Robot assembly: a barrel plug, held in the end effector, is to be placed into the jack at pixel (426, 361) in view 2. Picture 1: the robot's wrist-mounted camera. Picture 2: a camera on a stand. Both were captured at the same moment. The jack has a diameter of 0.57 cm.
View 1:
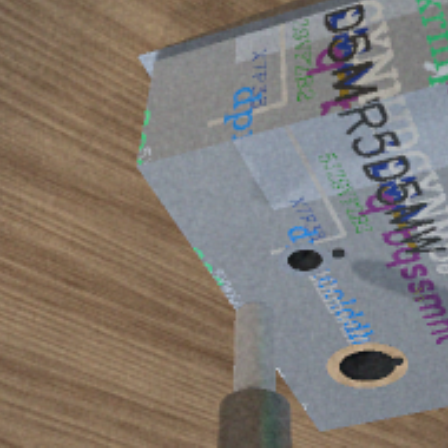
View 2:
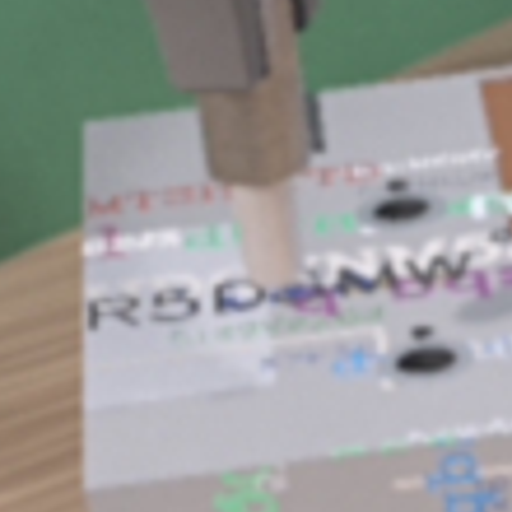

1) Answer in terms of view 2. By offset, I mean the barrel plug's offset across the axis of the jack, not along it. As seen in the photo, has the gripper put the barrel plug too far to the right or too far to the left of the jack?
It has put it too far to the left.

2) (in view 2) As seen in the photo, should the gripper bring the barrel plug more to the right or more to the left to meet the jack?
It should bring it more to the right.

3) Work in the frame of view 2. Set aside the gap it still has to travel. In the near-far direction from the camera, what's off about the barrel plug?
It's too near the camera.
